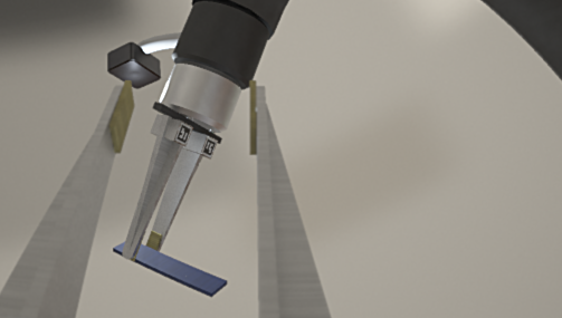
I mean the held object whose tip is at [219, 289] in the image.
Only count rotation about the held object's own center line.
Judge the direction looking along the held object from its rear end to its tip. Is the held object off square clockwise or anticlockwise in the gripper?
Clockwise
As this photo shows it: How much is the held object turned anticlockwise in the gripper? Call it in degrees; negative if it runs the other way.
+29.4
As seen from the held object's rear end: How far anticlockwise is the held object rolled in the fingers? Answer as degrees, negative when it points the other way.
-29.4
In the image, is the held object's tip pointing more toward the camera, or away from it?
Toward
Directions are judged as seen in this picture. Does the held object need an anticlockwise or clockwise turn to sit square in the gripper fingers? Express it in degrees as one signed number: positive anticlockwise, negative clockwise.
-29.4
